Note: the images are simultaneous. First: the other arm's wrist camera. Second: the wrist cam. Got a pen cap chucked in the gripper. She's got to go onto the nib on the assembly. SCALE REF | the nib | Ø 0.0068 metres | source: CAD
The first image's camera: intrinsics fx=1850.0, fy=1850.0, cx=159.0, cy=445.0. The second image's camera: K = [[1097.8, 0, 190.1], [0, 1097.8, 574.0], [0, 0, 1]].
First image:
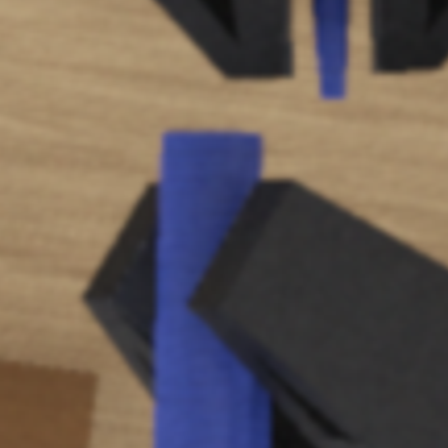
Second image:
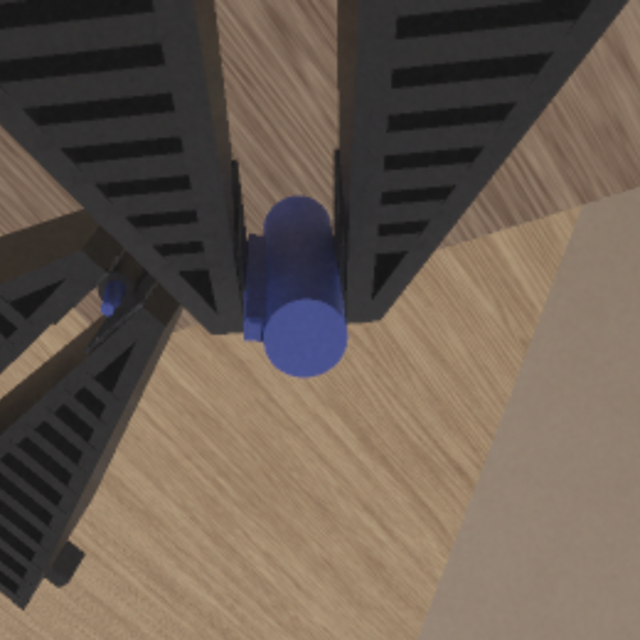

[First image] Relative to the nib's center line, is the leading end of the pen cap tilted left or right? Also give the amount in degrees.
Right, 4 degrees
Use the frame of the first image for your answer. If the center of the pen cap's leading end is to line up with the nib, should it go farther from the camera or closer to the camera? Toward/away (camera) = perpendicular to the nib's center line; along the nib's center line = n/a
Closer
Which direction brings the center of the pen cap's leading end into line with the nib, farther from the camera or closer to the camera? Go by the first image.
Closer
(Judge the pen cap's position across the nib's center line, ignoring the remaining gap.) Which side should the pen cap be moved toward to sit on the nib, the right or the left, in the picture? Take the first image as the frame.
right
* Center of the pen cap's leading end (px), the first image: (212, 133)
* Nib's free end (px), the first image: (333, 98)
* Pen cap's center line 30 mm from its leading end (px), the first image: (203, 436)
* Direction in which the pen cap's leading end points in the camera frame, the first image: [0.02, -0.99, -0.11]
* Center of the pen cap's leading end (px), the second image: (297, 229)
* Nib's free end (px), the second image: (107, 309)
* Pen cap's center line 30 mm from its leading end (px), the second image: (303, 310)
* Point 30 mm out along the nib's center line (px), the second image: (71, 389)
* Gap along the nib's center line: 0 mm
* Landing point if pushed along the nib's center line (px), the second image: (297, 228)
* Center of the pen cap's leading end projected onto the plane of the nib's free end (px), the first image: (212, 128)
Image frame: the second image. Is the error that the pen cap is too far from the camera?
No
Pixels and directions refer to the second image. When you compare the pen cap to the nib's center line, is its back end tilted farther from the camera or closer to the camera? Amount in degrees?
Farther, 2 degrees
